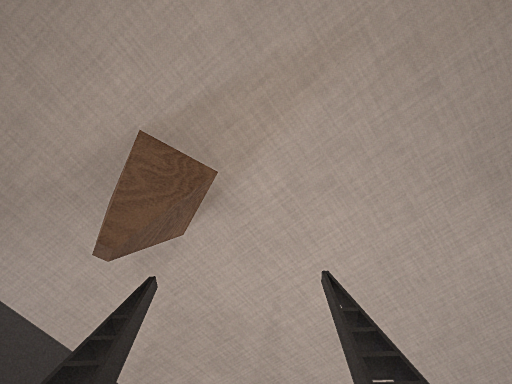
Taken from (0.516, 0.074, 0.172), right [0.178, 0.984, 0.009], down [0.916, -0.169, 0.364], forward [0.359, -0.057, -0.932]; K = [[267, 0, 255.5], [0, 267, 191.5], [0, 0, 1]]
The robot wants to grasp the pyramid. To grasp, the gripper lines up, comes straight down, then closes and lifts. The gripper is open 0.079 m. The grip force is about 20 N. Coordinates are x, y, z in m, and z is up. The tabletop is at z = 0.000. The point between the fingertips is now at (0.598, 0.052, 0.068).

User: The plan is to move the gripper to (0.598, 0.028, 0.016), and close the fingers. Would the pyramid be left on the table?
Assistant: Yes

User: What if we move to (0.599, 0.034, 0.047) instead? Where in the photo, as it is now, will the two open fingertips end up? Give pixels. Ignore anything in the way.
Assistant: (139, 261) and (280, 257)

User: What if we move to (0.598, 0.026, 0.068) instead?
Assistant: (104, 289) and (267, 284)

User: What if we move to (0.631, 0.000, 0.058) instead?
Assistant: (94, 328) and (232, 324)
